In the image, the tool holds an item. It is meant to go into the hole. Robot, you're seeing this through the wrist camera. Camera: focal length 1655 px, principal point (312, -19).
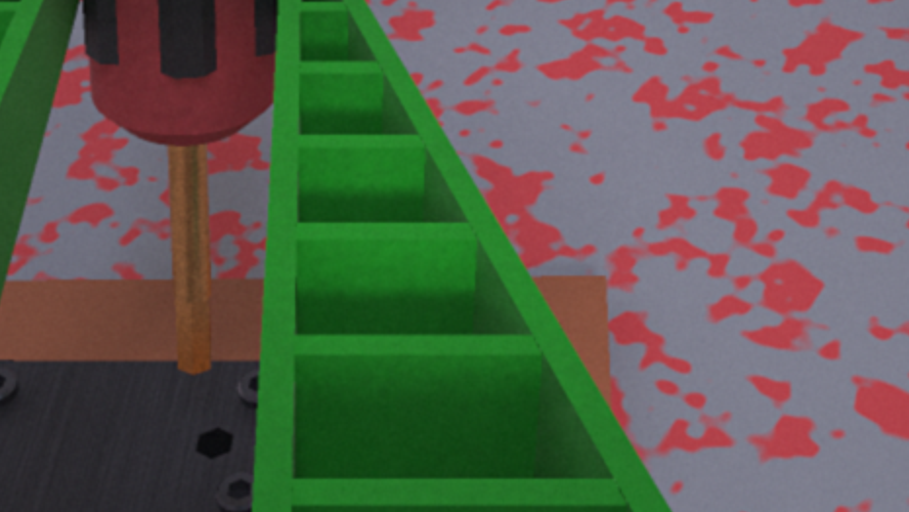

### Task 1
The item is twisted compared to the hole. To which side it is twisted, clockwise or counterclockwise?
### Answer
Counterclockwise

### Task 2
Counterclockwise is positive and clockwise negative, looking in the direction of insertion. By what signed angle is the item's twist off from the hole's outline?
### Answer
+7°

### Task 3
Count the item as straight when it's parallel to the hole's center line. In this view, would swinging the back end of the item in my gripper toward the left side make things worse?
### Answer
No

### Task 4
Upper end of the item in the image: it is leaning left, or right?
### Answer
right

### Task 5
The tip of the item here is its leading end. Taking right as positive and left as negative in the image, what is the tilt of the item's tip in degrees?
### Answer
-9°

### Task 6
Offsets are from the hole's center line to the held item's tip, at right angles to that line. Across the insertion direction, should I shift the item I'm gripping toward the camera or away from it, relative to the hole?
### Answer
I should shift it away from the camera.

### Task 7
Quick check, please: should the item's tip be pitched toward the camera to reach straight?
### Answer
No

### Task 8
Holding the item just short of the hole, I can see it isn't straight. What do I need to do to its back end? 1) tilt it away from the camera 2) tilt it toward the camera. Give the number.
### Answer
2
